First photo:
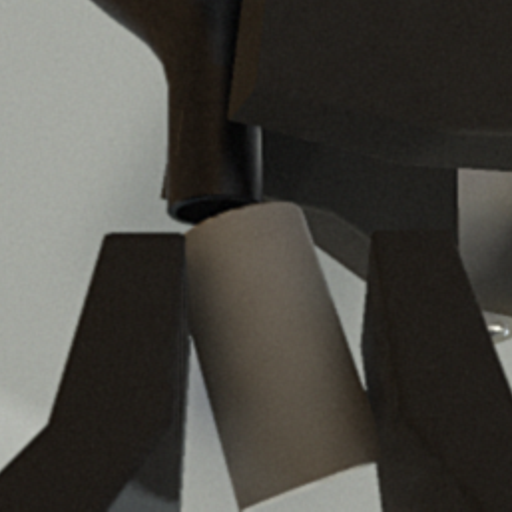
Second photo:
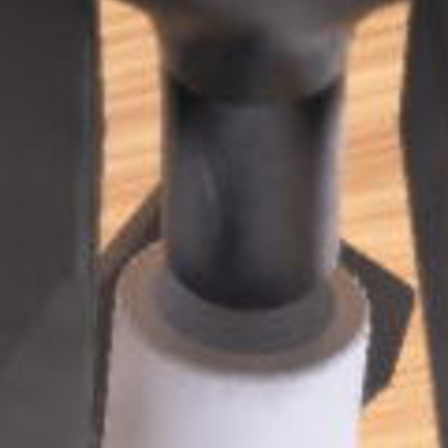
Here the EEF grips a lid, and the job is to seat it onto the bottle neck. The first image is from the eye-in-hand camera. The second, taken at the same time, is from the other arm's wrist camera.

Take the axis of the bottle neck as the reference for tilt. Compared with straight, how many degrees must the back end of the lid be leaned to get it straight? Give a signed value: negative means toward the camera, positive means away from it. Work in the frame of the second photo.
+15°

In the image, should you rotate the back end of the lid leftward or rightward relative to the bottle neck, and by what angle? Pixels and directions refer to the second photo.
Rightward, 4°

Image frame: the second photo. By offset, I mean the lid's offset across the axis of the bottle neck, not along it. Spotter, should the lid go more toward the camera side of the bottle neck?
No

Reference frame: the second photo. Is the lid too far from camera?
No
